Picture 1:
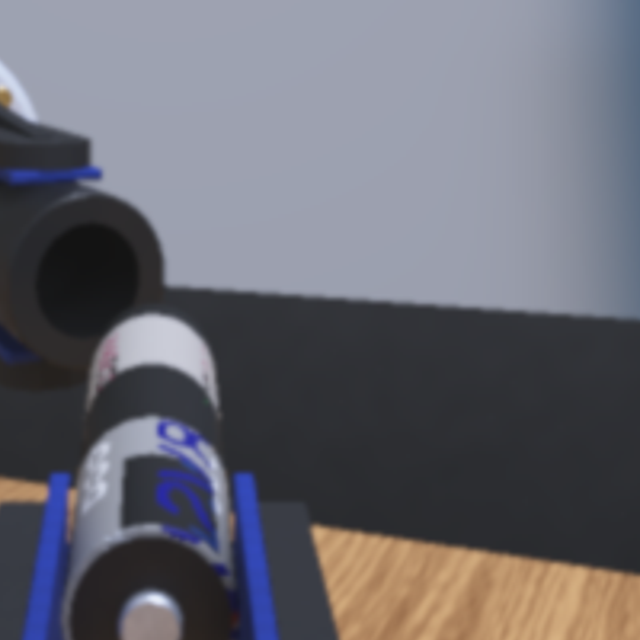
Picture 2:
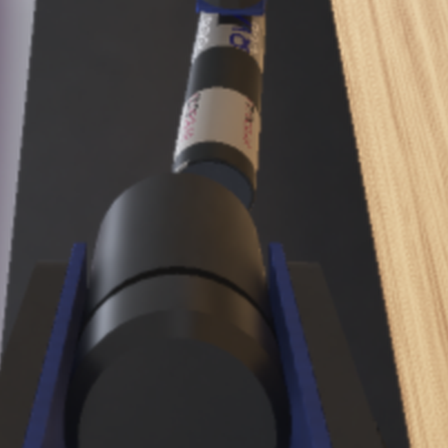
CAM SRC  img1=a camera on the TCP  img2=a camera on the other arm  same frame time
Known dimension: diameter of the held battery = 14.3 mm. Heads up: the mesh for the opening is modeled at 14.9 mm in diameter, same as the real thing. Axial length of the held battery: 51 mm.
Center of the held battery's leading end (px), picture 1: (152, 363)
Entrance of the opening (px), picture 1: (88, 280)
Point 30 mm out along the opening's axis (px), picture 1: (173, 329)
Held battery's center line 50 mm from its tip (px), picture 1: (150, 620)
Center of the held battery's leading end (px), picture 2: (212, 192)
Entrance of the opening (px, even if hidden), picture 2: (177, 252)
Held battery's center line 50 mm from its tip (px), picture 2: (232, 19)
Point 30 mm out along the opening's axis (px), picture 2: (177, 167)
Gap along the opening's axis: 22 mm
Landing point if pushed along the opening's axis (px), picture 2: (218, 258)
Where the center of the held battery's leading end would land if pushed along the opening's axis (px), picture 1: (93, 323)
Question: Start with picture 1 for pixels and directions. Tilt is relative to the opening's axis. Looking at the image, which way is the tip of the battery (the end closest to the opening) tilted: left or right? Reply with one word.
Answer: right
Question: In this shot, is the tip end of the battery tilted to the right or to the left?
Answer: It's tilted to the right.
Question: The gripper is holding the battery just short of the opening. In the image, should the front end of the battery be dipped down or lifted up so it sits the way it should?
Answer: down
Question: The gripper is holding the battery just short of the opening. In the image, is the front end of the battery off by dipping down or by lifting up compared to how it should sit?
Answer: up
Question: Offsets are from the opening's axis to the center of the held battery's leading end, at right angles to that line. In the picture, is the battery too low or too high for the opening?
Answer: It's too low in the picture.
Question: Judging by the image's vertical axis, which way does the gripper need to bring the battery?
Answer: Up
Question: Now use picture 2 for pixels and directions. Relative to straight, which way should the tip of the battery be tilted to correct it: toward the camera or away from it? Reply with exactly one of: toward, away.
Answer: toward
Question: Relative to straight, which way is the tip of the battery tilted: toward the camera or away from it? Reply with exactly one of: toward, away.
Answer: away
